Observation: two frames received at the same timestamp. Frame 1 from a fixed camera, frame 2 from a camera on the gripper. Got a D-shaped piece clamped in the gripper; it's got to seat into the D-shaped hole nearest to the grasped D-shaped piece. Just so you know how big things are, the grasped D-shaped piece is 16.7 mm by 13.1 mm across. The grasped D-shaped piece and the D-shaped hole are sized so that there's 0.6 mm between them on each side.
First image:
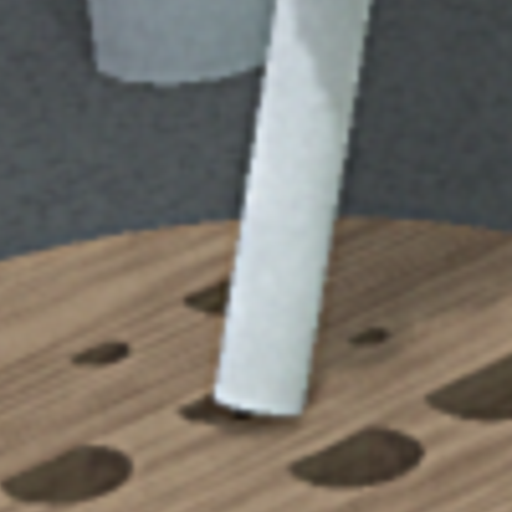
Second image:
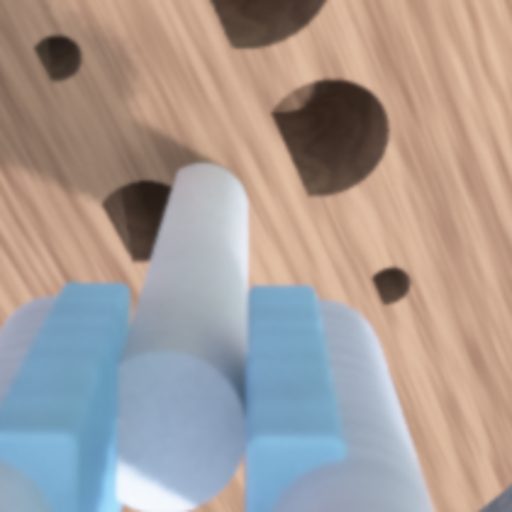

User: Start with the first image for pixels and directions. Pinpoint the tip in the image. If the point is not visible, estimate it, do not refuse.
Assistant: (258, 404)
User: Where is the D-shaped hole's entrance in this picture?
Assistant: (222, 403)
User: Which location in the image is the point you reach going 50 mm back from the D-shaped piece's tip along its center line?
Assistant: (301, 135)
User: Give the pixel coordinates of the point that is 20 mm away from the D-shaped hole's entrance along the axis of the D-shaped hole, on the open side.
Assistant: (211, 306)
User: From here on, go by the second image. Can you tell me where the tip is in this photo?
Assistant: (203, 207)
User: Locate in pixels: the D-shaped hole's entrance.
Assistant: (143, 222)
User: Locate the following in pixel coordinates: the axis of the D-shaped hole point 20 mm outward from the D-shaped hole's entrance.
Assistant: (155, 285)
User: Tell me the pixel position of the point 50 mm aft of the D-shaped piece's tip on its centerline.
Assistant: (189, 288)
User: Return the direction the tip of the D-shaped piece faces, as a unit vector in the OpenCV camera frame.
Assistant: [0.00, -0.03, 1.00]
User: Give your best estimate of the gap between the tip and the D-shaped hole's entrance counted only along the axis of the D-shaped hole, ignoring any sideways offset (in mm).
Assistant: 3.2 mm
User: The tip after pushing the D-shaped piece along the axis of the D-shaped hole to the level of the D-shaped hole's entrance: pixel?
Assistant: (200, 198)
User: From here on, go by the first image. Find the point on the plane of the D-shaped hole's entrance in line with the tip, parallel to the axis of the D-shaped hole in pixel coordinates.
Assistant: (259, 420)
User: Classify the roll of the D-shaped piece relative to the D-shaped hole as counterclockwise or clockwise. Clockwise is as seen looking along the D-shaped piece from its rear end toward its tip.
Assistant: clockwise
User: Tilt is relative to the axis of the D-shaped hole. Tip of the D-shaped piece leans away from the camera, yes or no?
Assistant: No
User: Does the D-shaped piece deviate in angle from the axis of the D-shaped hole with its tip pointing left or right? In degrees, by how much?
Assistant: left, 15°
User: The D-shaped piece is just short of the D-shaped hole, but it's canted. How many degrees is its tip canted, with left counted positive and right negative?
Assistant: +15°
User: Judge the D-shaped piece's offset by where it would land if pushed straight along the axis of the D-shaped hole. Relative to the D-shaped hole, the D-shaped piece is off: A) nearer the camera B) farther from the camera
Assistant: A
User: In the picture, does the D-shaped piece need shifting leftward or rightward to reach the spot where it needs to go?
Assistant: It needs shifting leftward.
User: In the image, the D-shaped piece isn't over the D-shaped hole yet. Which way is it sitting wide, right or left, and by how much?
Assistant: Right, 6.7 mm
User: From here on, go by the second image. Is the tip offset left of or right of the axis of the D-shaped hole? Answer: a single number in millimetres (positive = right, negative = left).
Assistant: 11.5
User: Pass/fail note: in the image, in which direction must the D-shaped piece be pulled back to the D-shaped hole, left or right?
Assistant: Left
